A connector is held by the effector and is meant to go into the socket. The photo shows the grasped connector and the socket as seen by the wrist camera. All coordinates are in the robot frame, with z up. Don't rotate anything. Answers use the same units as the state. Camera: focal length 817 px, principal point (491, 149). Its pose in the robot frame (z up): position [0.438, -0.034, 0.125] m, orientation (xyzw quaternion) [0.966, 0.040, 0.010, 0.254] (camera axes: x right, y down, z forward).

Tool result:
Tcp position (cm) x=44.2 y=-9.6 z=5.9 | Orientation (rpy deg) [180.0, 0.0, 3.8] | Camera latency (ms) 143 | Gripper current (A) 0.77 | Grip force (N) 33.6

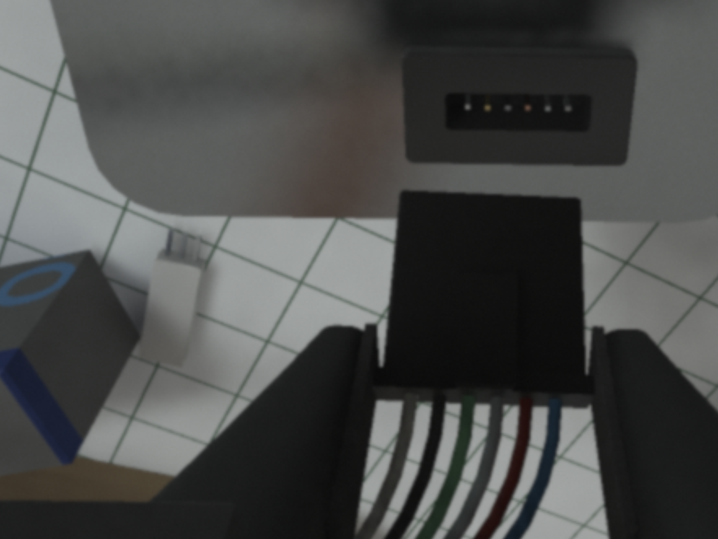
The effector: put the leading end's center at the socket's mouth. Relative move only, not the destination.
x=0.4 y=-0.1 z=-2.7
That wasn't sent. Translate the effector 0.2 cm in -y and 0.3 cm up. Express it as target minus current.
x=0.0 y=-0.2 z=0.3
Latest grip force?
33.6 N
